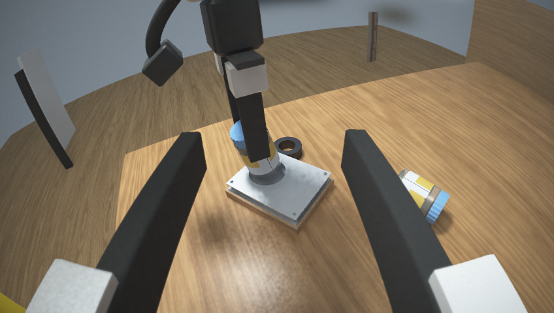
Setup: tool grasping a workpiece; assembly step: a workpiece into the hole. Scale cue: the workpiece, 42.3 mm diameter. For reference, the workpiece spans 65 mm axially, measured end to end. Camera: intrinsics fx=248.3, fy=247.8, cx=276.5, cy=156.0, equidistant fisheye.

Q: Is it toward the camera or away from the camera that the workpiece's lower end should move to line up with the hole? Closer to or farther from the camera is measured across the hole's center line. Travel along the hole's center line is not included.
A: toward
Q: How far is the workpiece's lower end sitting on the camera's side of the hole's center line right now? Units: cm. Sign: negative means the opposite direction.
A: -0.73
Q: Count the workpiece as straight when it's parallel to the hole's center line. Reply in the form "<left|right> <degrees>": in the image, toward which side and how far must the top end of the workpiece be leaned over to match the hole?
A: right 12
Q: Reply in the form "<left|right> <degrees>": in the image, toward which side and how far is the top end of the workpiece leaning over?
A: left 12
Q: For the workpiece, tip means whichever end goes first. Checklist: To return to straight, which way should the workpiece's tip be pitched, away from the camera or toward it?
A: The tip should be pitched 5° toward the camera.
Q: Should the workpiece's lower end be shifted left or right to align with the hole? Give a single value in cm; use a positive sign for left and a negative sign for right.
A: -0.12
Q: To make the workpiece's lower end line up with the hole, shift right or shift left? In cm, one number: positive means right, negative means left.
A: 0.12
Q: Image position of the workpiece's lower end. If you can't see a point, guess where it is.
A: (265, 165)
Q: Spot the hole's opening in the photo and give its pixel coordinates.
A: (267, 171)
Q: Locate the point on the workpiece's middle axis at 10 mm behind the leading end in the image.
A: (262, 160)
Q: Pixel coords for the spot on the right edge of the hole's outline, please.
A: (285, 168)
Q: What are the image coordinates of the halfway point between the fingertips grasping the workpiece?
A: (252, 144)
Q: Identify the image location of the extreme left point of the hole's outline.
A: (248, 174)
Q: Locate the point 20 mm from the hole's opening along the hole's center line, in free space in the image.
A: (265, 159)
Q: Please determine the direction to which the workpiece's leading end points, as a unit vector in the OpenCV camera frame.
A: [0.29, 0.65, 0.70]
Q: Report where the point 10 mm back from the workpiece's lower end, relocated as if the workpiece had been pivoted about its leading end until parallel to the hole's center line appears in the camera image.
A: (264, 159)
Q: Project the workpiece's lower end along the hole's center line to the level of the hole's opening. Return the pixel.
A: (265, 168)
